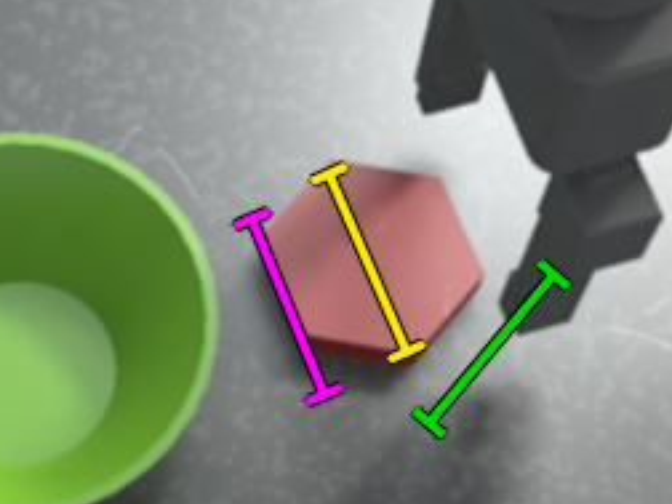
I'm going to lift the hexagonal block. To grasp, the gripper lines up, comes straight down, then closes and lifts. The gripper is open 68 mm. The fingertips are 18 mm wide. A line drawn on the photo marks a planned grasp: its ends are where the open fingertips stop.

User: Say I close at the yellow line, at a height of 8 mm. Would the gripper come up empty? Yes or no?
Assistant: Yes
